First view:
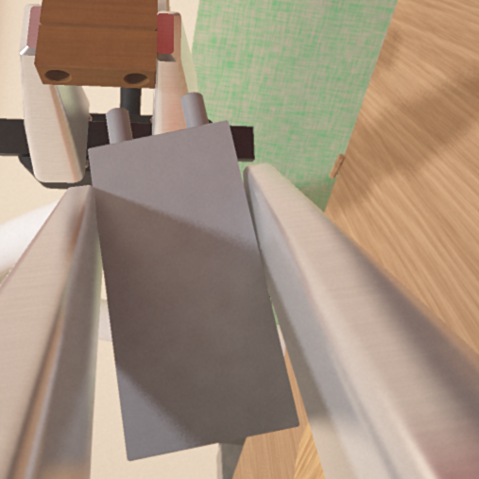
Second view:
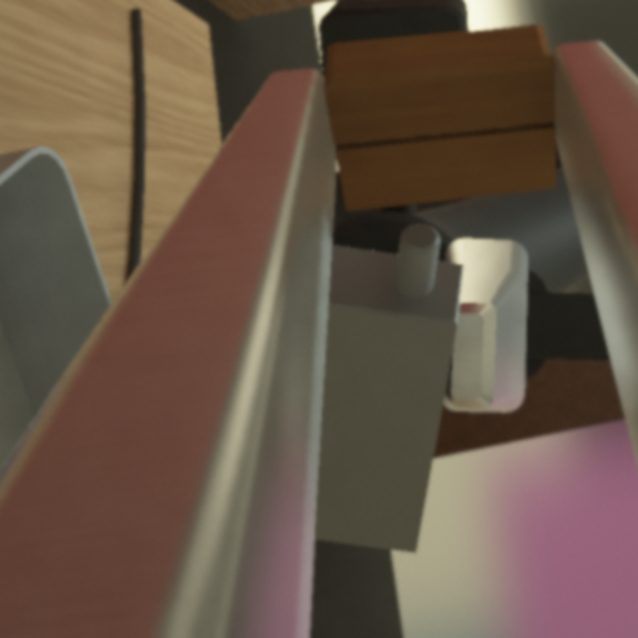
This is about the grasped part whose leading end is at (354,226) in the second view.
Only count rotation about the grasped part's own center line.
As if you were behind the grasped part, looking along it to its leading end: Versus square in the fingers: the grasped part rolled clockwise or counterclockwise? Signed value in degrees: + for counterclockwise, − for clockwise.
5
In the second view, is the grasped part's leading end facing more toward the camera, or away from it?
Toward
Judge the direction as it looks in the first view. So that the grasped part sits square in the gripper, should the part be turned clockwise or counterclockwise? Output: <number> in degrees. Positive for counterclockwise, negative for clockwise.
-5
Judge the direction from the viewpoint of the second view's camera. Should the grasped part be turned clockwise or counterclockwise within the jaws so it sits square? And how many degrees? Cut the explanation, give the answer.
5 deg counterclockwise
